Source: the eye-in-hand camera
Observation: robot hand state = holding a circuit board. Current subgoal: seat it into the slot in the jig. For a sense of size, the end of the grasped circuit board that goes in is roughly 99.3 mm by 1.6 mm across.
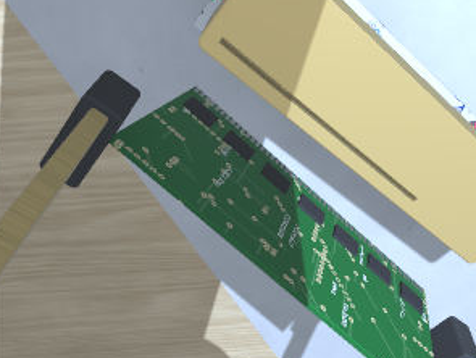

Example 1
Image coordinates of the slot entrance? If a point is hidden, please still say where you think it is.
[327, 128]
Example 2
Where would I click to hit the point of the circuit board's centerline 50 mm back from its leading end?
[288, 278]
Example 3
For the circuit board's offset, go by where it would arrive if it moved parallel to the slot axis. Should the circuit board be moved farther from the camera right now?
No
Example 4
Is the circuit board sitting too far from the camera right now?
Yes
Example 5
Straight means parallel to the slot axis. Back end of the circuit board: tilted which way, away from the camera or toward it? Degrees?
Toward the camera, 10°
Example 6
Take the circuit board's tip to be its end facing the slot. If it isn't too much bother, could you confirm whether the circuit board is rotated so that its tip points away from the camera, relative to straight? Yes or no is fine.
Yes
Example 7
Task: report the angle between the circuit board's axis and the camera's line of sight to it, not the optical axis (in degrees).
24 degrees
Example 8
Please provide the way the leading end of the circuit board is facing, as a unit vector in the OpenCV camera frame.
[0.17, -0.44, 0.88]
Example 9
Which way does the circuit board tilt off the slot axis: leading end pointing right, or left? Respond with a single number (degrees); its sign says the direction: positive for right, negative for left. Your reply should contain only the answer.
8
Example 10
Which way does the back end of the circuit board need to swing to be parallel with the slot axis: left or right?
Right
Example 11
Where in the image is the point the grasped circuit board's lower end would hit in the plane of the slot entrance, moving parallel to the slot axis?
[310, 140]
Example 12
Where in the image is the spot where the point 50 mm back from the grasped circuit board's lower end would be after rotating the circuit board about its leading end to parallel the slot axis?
[324, 306]
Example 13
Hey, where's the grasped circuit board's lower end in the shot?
[315, 195]
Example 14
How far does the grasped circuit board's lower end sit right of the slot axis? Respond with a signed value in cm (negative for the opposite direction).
-0.7
